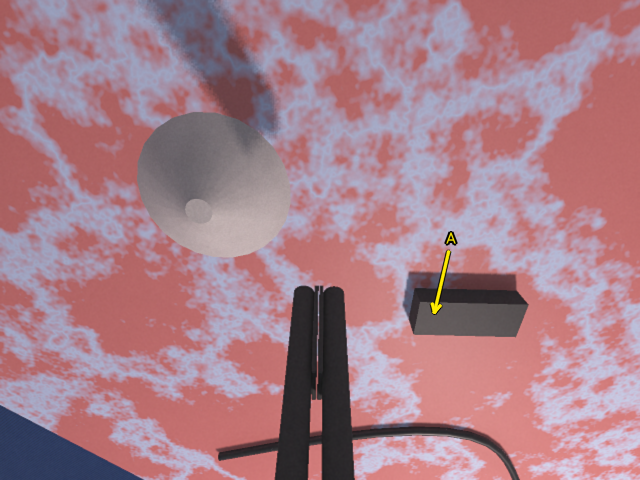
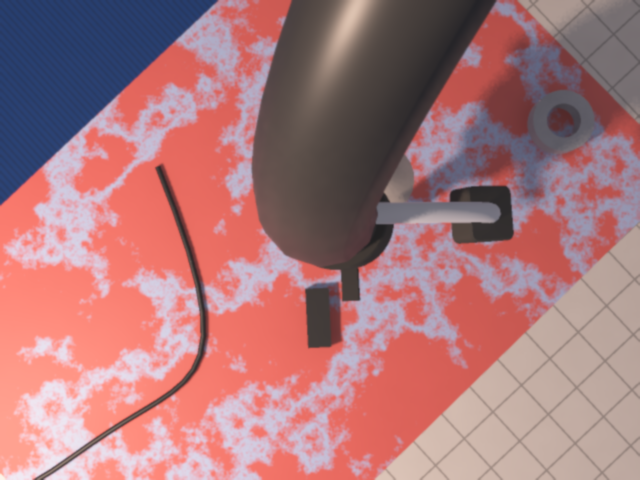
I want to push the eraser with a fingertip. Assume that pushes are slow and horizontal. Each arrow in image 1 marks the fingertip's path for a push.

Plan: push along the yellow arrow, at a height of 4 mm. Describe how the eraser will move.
It slides, and turns counterclockwise by about 35° (seen from above).
